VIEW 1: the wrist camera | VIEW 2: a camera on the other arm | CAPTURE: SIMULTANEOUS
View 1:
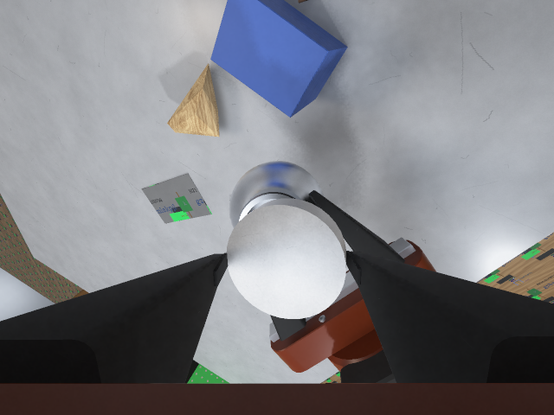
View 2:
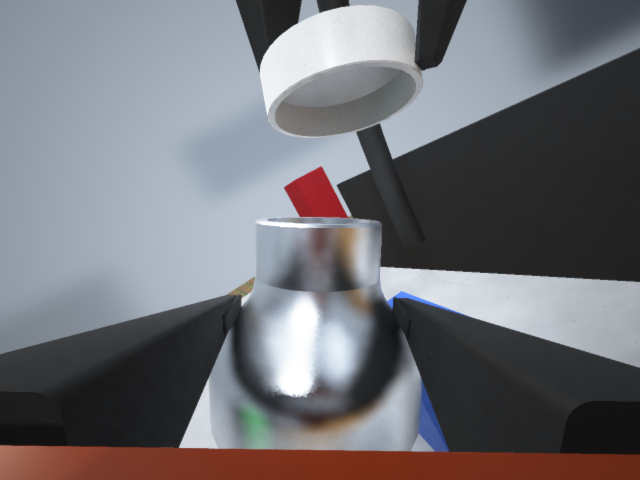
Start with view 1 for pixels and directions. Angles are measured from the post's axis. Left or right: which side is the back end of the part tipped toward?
Left

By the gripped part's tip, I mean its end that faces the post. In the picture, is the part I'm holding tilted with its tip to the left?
No

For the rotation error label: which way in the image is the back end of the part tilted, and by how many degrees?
Left, 13.0°

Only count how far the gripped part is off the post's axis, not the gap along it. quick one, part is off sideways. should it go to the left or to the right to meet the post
to the left

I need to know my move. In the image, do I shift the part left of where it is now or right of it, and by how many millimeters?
Left of it, 8.3 mm

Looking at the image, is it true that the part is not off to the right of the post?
No

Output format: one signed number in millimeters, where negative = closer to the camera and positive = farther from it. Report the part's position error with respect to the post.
-1.0

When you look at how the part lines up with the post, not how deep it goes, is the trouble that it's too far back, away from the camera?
No

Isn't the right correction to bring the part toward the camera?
No

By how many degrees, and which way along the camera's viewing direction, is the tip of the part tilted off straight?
2.4° toward the camera

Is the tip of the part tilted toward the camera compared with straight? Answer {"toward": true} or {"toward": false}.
{"toward": true}

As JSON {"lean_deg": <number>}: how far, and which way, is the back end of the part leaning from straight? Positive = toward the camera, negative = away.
{"lean_deg": -2.4}
